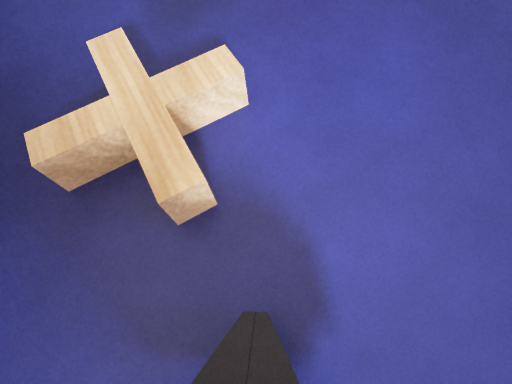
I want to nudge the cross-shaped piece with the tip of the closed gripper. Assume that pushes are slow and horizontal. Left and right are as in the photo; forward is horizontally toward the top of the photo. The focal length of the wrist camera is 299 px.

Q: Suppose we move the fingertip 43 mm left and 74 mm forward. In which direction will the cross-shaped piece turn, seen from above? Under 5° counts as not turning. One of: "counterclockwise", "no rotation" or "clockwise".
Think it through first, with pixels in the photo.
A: The push goes from [256, 322] to [174, 169].
In the photo, it goes mostly up.
The center of mass is at [147, 117]. Projected to the push's height, it's at [151, 124].
The push's line passes through the center of mass.
Pushing up, through the center of mass, slides it with almost no turn.
Answer: no rotation

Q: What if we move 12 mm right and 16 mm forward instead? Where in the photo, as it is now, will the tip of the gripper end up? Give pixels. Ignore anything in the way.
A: [284, 281]
